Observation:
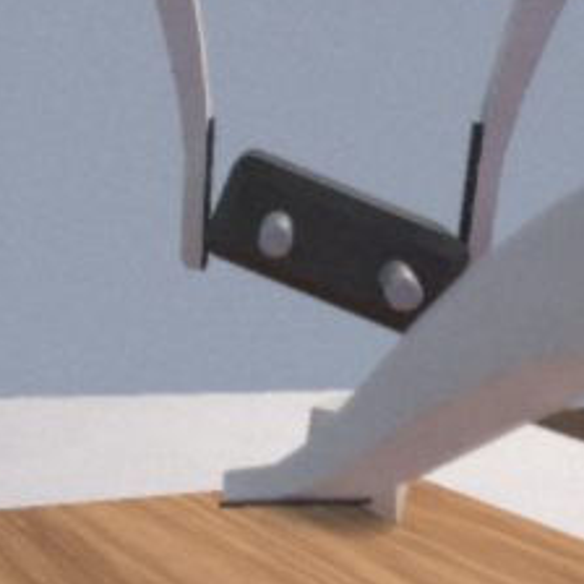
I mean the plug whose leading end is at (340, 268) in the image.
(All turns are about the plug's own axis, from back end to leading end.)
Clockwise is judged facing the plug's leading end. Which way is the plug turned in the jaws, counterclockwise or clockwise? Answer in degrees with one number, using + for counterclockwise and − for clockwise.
-20
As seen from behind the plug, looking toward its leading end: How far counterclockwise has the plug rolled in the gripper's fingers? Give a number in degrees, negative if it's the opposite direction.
20
